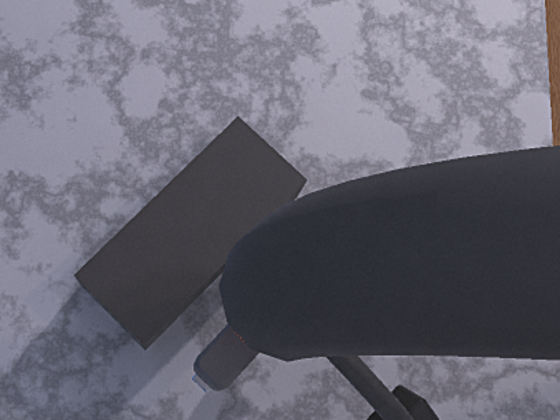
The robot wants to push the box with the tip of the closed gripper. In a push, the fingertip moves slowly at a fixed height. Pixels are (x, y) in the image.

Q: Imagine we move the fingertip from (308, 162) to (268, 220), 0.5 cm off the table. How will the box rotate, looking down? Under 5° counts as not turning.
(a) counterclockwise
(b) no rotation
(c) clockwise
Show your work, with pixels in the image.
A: In the image, it goes mostly down.
The center of mass is at (191, 233). Projected to the push's height, it's at (190, 238).
The push's line passes right of the center of mass.
Pushing down, right of the center of mass, turns it clockwise.
Answer: c
